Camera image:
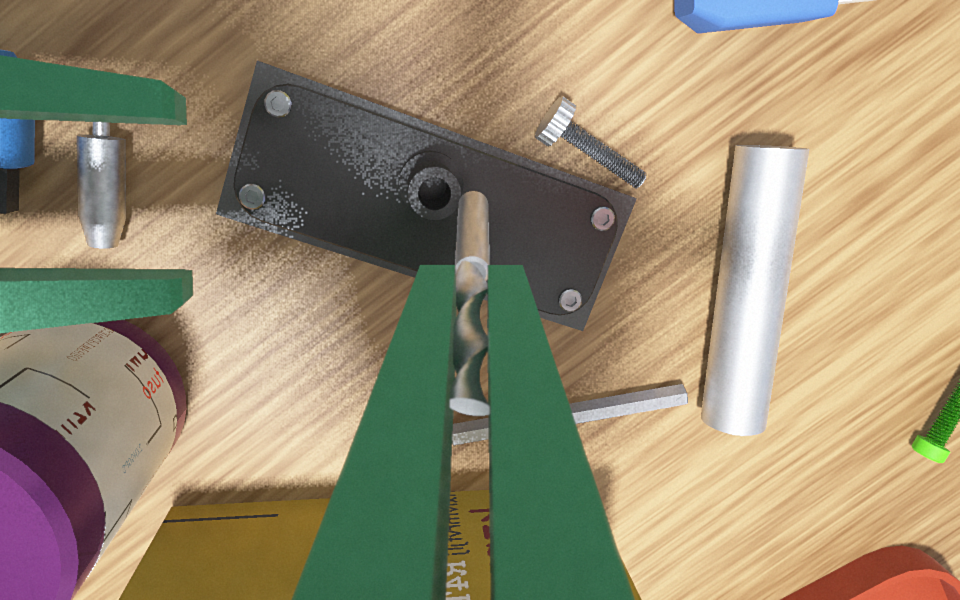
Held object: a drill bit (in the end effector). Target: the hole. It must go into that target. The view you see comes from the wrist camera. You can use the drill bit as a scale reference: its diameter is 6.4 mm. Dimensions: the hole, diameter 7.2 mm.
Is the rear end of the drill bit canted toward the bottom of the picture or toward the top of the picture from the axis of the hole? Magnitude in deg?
Down, 18°
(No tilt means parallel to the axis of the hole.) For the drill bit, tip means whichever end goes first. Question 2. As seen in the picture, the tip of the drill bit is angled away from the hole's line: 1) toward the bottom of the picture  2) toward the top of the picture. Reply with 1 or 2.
2
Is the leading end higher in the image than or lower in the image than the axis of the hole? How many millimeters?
Lower, 2 mm
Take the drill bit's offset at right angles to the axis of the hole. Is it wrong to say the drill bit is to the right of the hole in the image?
No
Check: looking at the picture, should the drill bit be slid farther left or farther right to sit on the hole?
Farther left
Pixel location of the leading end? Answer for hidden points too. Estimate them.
(473, 203)
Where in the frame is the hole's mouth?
(434, 193)
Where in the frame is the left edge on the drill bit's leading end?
(461, 203)
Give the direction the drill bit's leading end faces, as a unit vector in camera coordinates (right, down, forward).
[0.00, -0.55, 0.84]
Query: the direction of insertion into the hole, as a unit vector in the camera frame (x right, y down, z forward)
[-0.11, -0.27, 0.96]
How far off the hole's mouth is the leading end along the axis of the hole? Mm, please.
Hard to tell from nearly end-on: about 0 to 10 mm. A side view would settle it.
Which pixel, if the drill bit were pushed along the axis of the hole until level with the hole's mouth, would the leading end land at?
(472, 202)
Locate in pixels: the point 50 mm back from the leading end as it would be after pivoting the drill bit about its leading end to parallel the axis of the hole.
(506, 249)
